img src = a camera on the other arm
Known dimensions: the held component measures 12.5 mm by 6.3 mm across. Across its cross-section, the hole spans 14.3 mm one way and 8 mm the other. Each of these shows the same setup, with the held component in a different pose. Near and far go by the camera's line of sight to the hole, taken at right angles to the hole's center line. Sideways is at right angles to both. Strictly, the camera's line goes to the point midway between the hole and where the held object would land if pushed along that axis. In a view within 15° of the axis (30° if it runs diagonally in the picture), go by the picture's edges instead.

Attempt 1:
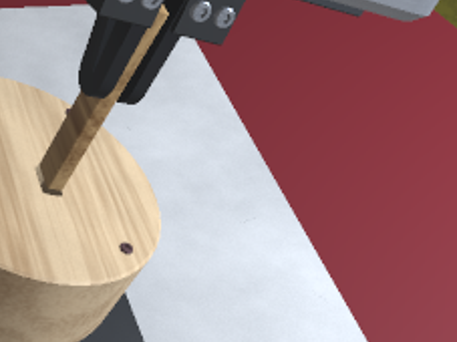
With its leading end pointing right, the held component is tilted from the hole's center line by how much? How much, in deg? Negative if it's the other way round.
0.0
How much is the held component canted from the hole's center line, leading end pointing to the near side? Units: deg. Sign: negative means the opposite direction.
0.0
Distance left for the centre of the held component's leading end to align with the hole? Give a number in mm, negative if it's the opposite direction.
0
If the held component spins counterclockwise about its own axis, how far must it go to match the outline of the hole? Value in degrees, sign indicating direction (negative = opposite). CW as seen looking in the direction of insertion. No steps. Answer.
0.0
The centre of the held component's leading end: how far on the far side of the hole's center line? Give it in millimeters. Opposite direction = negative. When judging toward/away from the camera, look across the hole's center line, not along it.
0
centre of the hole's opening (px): [48, 180]
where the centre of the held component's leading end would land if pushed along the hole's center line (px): [48, 180]

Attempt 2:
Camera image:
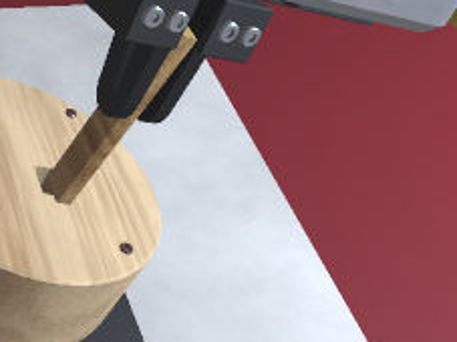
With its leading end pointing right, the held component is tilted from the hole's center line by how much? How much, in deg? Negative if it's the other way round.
-4.5
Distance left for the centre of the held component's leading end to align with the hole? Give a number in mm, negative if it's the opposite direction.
5
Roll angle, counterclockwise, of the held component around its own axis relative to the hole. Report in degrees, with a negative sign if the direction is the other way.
2.0
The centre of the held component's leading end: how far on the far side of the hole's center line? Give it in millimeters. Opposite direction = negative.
-3
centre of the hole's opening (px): [48, 180]
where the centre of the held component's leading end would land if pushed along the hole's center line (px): [57, 192]

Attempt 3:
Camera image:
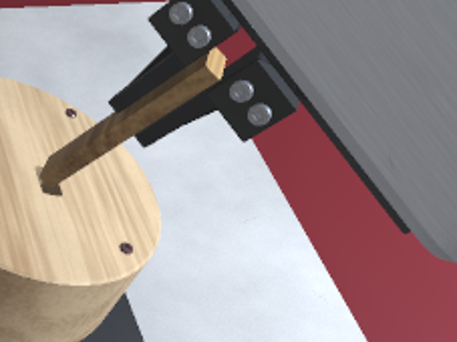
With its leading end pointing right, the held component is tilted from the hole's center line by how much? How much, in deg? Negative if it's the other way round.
-20.3
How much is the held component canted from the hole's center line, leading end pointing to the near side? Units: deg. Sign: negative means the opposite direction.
-6.8
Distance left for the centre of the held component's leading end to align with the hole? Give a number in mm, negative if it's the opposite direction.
-1
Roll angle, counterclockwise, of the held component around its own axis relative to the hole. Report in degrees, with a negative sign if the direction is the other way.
-28.7
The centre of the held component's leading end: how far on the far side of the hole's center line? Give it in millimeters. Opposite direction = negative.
2
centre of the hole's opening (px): [48, 180]
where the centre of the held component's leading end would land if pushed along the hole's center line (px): [48, 176]

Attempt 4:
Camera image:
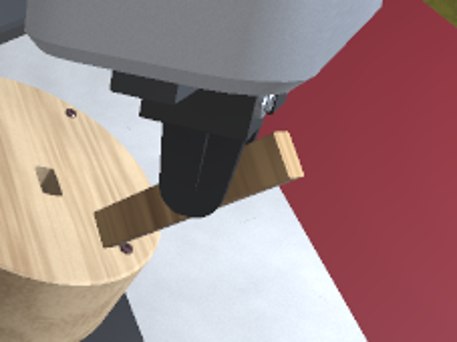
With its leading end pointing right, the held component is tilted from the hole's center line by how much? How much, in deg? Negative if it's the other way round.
-21.2
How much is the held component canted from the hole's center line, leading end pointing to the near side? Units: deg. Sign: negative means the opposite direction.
-16.2
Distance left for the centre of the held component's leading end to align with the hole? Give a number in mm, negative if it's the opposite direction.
25
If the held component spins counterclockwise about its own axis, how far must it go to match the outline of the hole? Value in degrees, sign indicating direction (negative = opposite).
-17.1
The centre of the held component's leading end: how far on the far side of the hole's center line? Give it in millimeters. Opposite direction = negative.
-11
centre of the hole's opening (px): [48, 180]
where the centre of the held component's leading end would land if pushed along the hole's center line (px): [101, 235]

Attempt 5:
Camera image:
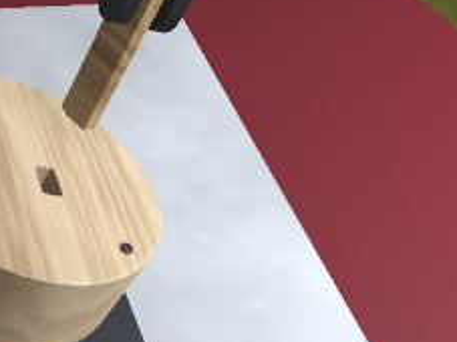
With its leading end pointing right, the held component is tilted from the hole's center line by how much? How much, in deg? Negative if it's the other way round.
2.4
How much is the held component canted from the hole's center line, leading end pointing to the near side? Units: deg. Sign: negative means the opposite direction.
-1.5
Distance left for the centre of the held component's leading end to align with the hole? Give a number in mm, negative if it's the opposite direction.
-2
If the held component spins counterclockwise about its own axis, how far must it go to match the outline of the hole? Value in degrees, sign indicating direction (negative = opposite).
-23.8
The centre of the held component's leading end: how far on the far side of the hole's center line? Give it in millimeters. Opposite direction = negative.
3
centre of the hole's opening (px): [48, 180]
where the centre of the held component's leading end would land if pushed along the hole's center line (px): [46, 173]

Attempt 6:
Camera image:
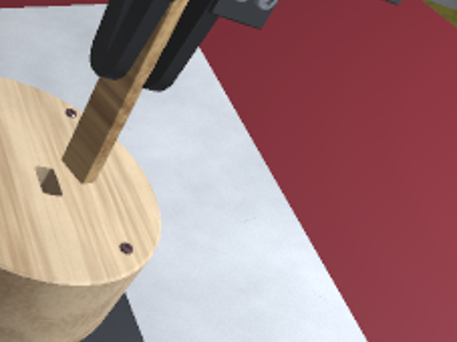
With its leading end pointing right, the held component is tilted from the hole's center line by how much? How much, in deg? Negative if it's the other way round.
4.3
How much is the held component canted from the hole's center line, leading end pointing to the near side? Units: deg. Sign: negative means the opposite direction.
-3.3
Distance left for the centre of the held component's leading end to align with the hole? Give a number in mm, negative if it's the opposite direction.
7
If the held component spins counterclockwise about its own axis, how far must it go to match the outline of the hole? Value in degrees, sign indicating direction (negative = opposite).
-20.3
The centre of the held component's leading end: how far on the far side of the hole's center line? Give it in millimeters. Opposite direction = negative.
-9
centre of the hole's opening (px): [48, 180]
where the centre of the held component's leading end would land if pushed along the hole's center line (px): [58, 203]

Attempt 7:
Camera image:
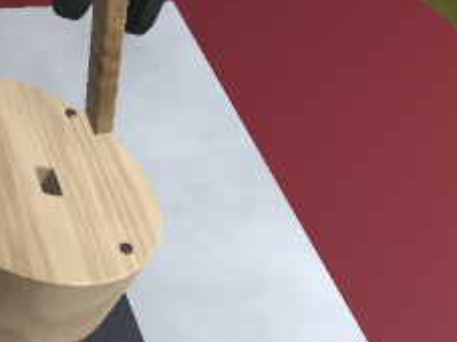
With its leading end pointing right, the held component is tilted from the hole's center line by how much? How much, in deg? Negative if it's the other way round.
18.6
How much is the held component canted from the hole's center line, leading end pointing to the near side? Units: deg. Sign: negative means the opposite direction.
-15.0
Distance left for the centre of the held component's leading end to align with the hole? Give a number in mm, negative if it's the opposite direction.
4
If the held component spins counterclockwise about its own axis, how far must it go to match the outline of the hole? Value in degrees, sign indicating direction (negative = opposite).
0.0
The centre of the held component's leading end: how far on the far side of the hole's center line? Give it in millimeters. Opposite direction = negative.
3
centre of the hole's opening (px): [48, 180]
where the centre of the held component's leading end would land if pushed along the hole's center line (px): [61, 183]

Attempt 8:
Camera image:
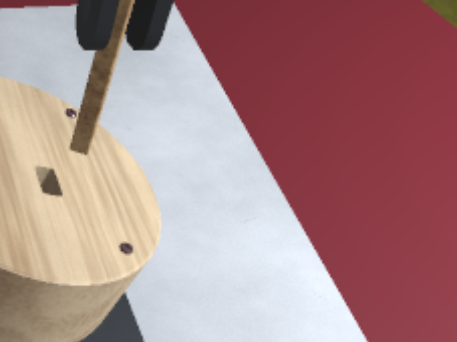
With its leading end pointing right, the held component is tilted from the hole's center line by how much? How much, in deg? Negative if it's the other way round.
11.7
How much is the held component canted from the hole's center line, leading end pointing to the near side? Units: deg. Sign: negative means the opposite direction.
-7.8
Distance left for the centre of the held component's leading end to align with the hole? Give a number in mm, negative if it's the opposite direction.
3
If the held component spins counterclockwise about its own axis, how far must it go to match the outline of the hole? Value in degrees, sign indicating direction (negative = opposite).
28.5
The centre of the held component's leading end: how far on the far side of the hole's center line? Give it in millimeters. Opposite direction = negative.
-4
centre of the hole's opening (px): [48, 180]
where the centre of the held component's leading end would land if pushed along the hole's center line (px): [53, 190]
